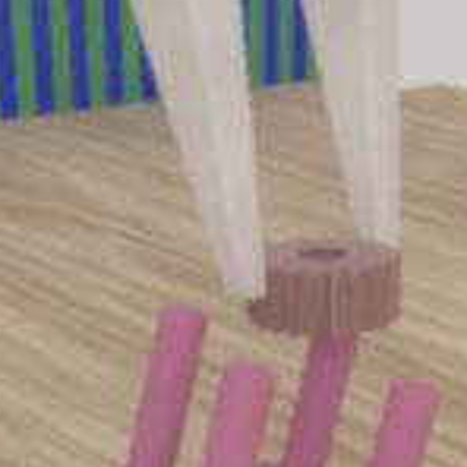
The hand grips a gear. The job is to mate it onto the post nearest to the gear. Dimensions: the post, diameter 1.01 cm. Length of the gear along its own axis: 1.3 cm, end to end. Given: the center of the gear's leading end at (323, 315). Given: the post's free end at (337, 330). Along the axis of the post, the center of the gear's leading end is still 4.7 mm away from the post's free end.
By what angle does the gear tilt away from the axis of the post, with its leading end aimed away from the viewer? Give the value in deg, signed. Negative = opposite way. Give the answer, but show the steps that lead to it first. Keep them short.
If it were straight, the gear would be seen about 78° from end-on
It's seen about 74° from end-on
Its back end leans 78 - 74 = 4° toward the viewer, so its leading end points away from the viewer
=> +4
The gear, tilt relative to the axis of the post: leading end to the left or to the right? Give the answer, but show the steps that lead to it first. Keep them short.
Leading end at (323, 315)
10 mm back along its center line: (322, 268)
If it were straight, that would be at (335, 269)
The difference has a component of 12.5 px to the left
At about 4.94 px/mm, that's 12.5 / 4.94 = 2.5 mm
Its back end leans asin(2.5 / 10) = 14° that way, so its leading end points to the right
=> Right
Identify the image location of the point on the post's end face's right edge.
(360, 336)
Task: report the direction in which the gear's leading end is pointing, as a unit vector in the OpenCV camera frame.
[0.02, 0.96, 0.29]
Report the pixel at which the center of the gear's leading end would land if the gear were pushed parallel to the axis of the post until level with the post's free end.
(318, 337)
